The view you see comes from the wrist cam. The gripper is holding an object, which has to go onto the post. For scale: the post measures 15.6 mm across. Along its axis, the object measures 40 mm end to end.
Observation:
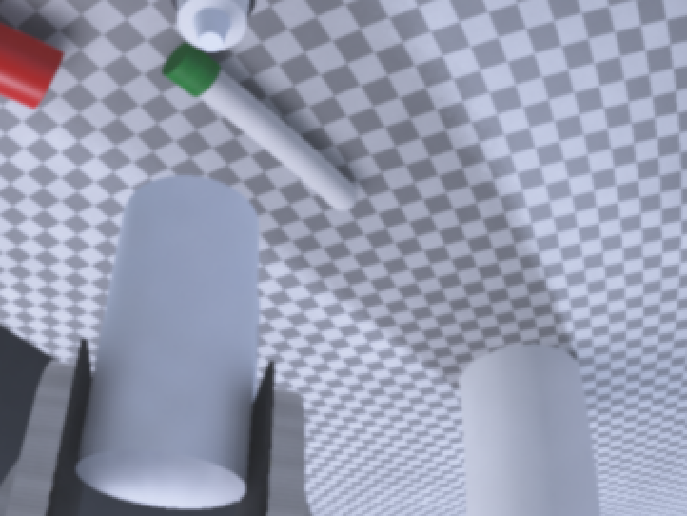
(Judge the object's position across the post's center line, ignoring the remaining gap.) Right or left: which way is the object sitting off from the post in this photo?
left

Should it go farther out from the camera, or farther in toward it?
Farther in toward the camera, 1 mm.

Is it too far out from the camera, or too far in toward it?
Too far out from the camera, 1 mm.

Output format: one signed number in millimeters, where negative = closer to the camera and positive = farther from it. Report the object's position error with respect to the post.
1
